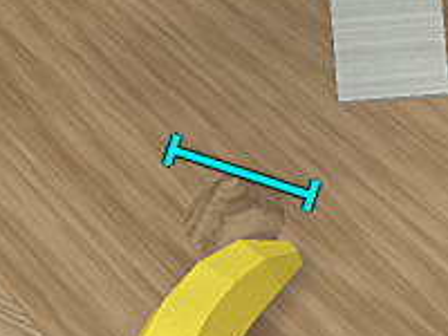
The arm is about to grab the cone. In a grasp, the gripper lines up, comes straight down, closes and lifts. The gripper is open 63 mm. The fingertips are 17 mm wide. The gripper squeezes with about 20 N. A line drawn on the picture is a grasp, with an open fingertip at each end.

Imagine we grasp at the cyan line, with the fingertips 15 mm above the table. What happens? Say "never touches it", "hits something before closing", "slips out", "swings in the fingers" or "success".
slips out
